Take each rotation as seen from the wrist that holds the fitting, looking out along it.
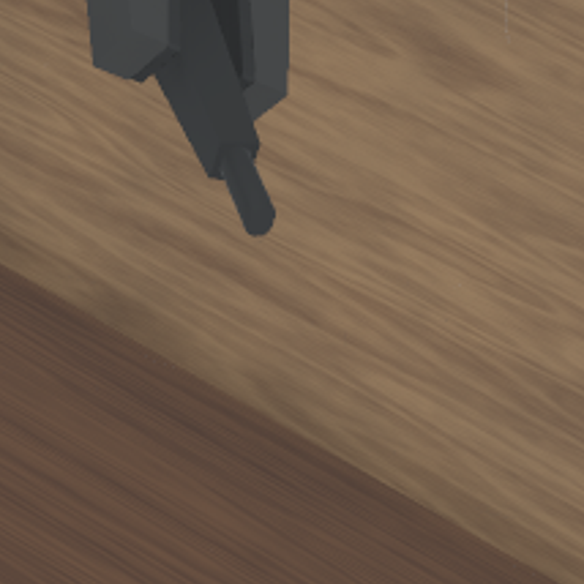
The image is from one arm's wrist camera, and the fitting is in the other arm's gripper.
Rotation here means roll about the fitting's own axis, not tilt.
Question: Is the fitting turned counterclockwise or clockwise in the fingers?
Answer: clockwise
